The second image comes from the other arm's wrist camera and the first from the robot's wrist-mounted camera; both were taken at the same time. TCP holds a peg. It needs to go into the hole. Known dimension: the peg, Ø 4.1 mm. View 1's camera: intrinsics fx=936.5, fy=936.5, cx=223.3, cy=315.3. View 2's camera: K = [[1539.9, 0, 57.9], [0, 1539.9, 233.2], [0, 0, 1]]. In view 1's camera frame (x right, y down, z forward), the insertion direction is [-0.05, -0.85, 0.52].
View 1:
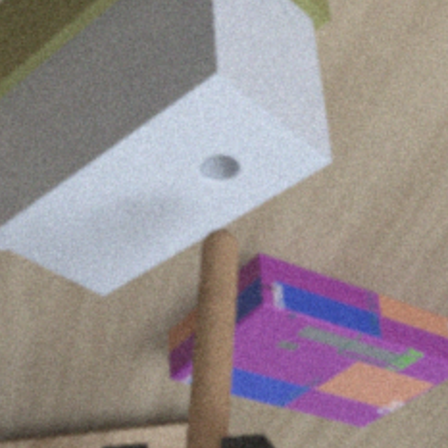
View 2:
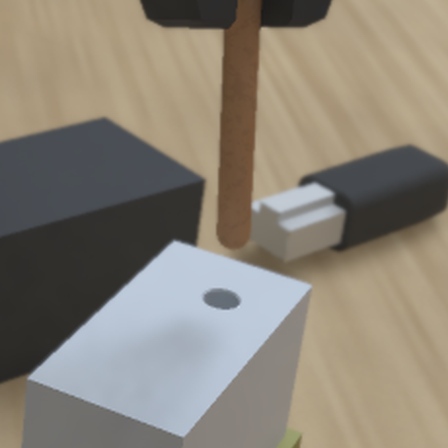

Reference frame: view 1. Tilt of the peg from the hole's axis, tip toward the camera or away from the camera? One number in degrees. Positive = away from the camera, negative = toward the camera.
0
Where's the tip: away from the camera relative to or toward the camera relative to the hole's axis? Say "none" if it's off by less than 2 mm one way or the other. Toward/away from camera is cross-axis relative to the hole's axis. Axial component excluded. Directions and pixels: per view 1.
none
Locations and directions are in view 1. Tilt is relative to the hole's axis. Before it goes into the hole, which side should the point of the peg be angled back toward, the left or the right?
It should be angled back toward the left.
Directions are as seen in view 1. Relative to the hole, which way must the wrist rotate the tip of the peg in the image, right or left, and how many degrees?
Left, 6 degrees
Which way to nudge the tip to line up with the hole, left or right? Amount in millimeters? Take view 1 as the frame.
right, 0.2 mm
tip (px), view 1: x=221, y=232
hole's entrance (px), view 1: x=219, y=169
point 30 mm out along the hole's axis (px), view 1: x=233, y=403
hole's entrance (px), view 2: x=221, y=298
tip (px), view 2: x=232, y=247
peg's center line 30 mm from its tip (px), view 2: x=242, y=18
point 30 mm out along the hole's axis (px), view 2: x=254, y=77
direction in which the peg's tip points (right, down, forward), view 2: [0.02, 0.86, 0.51]
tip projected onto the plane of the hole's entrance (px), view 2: x=224, y=304
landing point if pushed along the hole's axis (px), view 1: x=217, y=176
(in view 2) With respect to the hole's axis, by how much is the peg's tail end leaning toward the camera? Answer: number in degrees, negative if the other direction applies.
3
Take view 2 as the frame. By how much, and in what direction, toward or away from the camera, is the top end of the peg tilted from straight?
3° toward the camera
